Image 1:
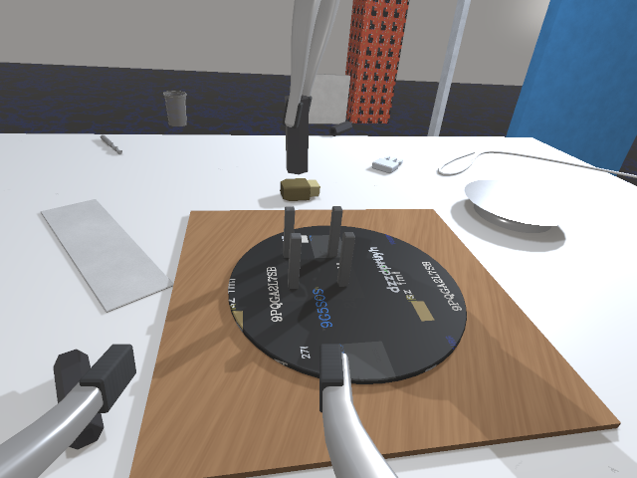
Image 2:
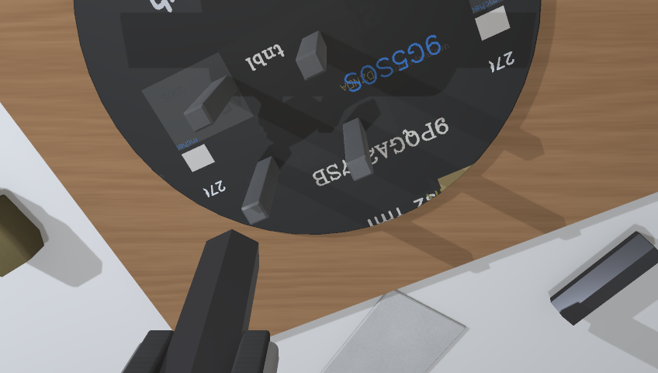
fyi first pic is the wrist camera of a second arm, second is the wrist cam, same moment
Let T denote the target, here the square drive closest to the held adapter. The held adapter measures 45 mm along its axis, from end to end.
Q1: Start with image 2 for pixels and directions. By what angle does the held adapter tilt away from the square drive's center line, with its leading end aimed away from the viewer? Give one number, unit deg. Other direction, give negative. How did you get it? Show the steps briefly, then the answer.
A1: Leading end at (233, 253)
30 mm back along its center line: (210, 342)
If it were straight, that would be at (206, 336)
The difference has a component of 5.2 px away from the viewer
At about 3.97 px/mm, that's 5.2 / 3.97 = 1.3 mm
Its tail end leans asin(1.3 / 30) = 2° that way, so its leading end points toward the viewer
Answer: -2

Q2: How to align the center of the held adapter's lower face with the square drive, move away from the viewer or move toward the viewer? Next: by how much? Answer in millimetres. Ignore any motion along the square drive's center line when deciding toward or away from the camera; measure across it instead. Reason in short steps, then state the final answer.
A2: Image 2: leading end at (233, 253), square drive at (254, 214)
Image 1: leading end at (297, 170), square drive at (289, 208)
Let g be the gap along the axis, d the offset away from image 2's camera, and s the offset to the right in image 2
s ≈ -2.4 mm
In image 2 it looks 10.8 mm out along the axis: 0.48 g + 0.88 d + 0.01 s = 10.8
In image 1 it looks 23.9 mm out along the axis: 0.89 g + 0.27 d - 0.37 s = 23.9
Solving: g = 26.5 mm, d = -2.2 mm
Answer: 2.2 mm away

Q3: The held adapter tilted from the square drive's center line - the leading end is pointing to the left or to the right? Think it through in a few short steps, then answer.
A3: Leading end at (233, 253)
30 mm back along its center line: (210, 342)
If it were straight, that would be at (206, 336)
The difference has a component of 5.3 px to the right
At about 5.19 px/mm, that's 5.3 / 5.19 = 1.0 mm
Its tail end leans asin(1.0 / 30) = 2° that way, so its leading end points to the left
Answer: Left

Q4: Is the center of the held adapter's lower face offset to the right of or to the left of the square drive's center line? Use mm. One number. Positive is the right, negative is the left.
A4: -2.4

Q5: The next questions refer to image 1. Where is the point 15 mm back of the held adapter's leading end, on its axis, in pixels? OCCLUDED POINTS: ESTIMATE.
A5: (296, 147)

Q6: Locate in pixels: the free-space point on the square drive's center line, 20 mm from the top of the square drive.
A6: (291, 180)

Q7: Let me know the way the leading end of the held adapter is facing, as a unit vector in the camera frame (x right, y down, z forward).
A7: [-0.03, 0.86, 0.51]

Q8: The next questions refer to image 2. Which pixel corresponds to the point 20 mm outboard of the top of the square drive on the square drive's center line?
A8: (244, 249)

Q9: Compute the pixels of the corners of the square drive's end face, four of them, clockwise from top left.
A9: (242, 210), (258, 203), (266, 217), (251, 224)

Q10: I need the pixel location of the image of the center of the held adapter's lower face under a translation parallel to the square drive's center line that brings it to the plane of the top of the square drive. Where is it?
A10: (249, 204)

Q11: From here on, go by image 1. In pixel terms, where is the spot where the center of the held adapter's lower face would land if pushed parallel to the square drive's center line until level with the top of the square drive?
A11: (295, 208)

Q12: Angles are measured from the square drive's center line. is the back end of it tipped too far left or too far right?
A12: left

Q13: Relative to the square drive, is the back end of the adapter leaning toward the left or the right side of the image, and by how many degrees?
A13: Toward the left side, 3 degrees
